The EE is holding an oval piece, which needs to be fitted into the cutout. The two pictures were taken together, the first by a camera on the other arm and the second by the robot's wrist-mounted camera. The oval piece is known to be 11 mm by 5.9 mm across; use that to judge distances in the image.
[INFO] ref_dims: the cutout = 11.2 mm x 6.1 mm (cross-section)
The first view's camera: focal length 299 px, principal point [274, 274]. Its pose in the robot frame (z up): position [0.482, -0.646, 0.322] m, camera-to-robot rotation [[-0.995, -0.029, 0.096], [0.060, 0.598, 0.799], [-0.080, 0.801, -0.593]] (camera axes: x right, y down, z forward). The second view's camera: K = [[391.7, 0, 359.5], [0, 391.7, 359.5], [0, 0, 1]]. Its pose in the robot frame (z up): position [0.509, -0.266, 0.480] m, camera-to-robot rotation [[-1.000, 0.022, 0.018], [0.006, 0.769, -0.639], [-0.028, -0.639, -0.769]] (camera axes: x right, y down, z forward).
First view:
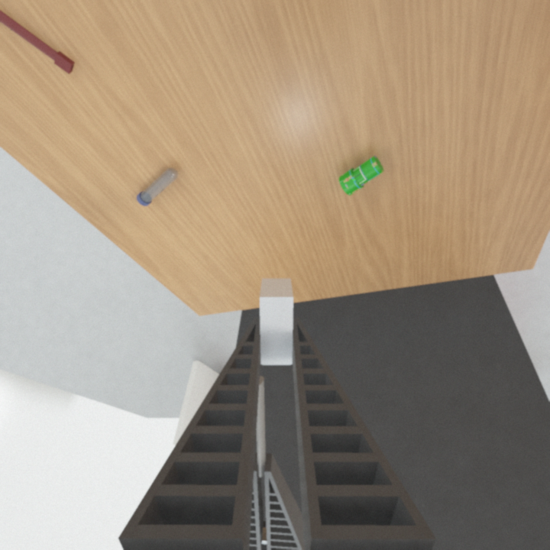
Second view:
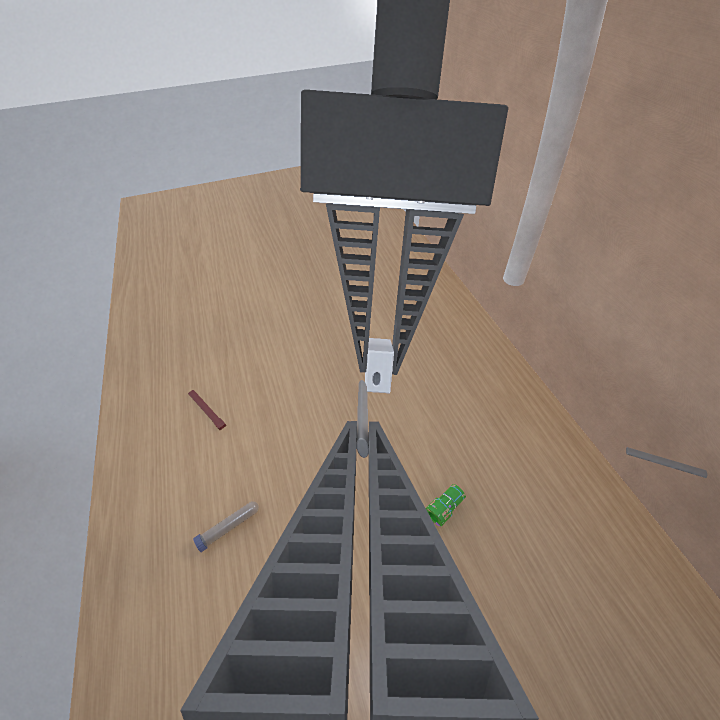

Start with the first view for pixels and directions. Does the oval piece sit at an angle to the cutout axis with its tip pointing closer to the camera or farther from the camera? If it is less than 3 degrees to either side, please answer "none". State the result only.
none

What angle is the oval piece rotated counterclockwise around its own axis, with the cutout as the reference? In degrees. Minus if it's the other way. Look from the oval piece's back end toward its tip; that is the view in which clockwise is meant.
16

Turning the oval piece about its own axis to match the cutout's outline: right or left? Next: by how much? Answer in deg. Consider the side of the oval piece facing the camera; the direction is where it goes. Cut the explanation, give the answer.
Right, 16 degrees

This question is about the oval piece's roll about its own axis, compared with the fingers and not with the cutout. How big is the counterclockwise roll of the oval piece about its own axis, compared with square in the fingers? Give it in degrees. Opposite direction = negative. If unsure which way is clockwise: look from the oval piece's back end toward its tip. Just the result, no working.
12

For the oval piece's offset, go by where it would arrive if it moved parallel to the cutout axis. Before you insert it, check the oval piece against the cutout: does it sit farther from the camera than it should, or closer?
Closer

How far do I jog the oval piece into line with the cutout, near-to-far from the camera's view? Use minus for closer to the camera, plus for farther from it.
+1 mm

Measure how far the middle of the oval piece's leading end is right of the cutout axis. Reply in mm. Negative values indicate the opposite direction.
-11

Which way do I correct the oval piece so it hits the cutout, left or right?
right

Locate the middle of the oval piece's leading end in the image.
[259, 380]

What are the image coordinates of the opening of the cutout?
[274, 346]

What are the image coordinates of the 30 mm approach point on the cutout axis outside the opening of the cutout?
[274, 382]

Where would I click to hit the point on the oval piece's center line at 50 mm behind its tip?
[260, 433]

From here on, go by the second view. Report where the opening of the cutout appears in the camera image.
[376, 379]

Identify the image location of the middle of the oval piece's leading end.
[362, 387]

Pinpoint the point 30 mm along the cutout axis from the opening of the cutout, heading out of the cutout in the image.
[377, 392]

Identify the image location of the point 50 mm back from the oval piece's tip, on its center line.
[362, 415]

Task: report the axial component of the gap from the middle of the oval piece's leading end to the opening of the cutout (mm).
26 mm

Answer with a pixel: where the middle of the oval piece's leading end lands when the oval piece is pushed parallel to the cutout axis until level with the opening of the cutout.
[362, 375]

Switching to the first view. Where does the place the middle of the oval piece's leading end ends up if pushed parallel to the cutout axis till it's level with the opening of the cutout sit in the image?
[258, 348]

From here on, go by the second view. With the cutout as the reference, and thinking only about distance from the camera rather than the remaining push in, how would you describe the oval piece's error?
Closer to the camera than the target

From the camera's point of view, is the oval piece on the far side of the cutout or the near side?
The near side

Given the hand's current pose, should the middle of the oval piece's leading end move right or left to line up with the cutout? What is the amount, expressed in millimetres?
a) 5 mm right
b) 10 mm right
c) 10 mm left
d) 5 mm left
b

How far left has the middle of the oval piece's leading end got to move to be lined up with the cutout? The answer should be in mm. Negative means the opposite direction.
-10
